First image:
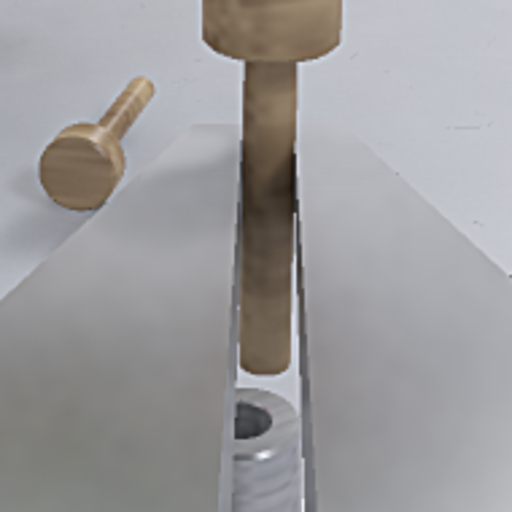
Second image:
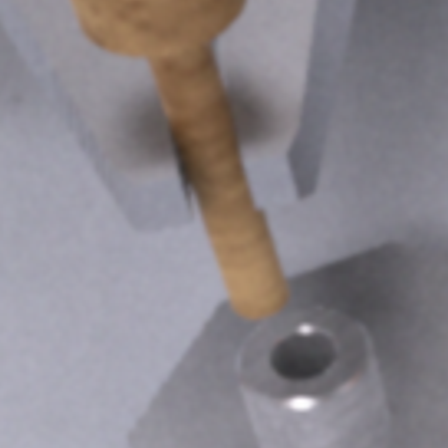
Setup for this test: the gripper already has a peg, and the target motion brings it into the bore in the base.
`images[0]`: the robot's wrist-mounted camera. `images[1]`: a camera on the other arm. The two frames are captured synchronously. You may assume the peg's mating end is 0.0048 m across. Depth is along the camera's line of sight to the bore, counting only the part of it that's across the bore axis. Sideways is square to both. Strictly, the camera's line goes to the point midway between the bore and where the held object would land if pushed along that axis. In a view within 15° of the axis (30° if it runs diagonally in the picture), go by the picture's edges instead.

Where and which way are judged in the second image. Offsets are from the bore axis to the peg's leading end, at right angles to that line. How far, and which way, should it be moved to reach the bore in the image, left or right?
2.1 mm right
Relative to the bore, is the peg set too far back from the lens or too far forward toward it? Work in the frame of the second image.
Too far back from the lens, 1.2 mm.
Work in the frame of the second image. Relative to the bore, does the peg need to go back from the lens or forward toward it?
Forward toward the lens, 1.2 mm.
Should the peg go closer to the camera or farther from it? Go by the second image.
Closer
